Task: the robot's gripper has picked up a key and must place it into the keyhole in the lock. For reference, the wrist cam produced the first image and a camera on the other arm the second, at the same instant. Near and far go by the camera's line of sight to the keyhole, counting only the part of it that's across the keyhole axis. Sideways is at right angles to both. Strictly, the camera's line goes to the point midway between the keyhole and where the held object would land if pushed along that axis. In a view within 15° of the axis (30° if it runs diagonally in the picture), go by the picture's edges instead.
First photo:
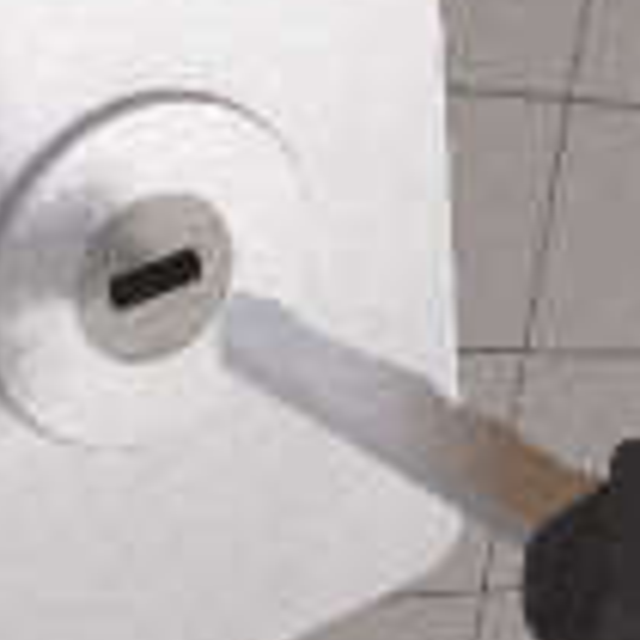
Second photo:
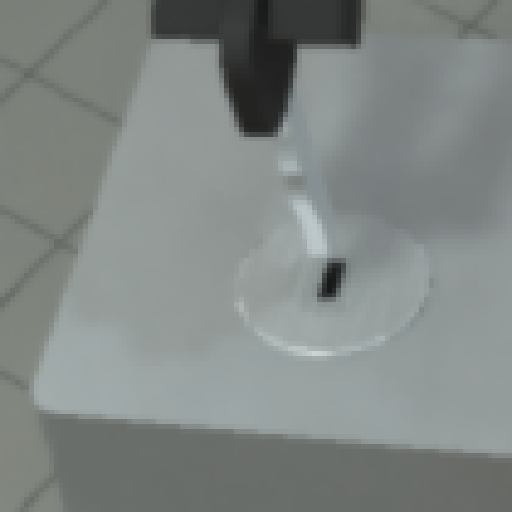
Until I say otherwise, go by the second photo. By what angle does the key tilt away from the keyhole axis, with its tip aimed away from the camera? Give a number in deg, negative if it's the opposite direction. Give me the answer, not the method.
7.4

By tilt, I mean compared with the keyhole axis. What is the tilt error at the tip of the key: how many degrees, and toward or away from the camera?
7.4° away from the camera

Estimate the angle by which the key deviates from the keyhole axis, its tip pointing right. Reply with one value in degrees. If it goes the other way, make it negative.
7.0

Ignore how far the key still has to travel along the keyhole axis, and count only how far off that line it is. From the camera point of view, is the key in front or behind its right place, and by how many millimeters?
In front, 1.4 mm

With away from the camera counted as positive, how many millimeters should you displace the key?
1.4 mm

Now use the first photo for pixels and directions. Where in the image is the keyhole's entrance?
[155, 279]

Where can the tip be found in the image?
[227, 311]

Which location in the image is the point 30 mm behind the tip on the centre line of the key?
[554, 504]

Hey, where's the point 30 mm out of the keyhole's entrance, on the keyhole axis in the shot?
[416, 465]

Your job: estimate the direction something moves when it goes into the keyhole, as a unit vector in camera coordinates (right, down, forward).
[-0.66, -0.47, 0.59]

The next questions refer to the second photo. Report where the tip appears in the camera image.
[325, 253]

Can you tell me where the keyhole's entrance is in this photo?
[331, 280]

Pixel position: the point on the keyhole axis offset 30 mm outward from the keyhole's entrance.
[314, 111]

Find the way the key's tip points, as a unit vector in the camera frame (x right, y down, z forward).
[0.27, 0.39, 0.88]

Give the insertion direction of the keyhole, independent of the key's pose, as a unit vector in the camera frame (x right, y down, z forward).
[0.16, 0.51, 0.84]

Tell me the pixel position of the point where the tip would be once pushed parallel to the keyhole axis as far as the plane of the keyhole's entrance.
[328, 287]

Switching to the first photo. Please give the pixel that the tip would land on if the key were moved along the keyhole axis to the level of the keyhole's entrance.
[173, 273]
